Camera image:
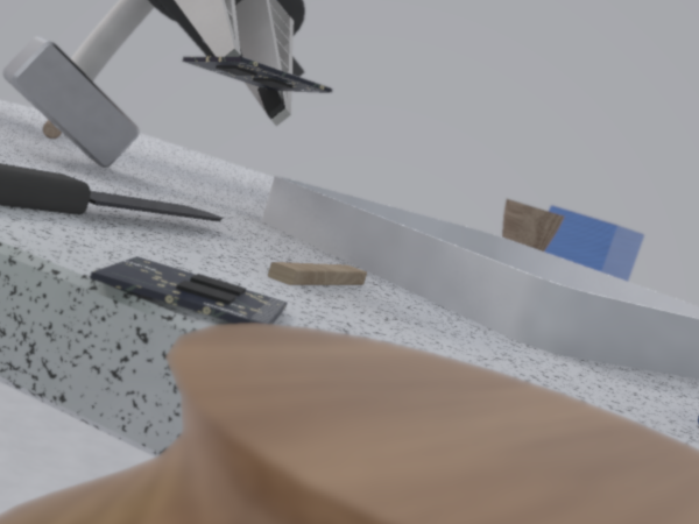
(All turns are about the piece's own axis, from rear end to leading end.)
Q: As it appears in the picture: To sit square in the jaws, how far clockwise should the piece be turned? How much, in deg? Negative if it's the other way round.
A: 29

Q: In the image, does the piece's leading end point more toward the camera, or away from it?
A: Toward

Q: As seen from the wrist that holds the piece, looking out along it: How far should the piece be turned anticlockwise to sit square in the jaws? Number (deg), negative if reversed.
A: 29

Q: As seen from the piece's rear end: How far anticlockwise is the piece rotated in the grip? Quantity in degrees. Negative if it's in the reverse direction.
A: -29

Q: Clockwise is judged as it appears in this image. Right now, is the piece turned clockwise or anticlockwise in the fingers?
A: Anticlockwise
